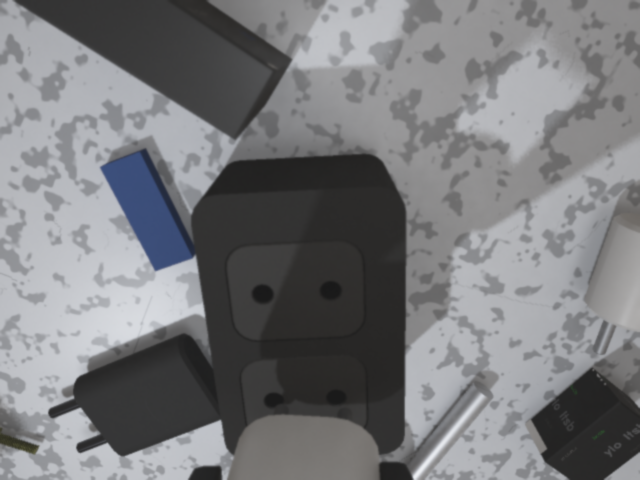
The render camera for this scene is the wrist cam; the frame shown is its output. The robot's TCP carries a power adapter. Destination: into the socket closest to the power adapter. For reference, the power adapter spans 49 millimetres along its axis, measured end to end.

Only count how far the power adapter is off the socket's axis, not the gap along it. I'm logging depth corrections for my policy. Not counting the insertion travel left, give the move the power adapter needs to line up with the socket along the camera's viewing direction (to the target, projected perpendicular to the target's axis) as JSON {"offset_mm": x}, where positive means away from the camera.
{"offset_mm": -1.4}

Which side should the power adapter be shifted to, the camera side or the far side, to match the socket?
The camera side, 1.4 mm.

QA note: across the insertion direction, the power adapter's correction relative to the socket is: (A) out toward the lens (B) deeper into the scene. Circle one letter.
A

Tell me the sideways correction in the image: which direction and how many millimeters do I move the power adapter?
Left, 2.6 mm

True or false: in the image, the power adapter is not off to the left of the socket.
True

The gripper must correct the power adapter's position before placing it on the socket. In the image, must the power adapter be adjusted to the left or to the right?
To the left

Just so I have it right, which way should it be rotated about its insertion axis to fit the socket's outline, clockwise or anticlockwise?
Anticlockwise

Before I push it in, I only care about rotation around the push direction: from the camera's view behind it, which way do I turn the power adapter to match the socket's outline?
Counterclockwise

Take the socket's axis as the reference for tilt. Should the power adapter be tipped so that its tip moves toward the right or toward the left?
Its tip should move toward the left.
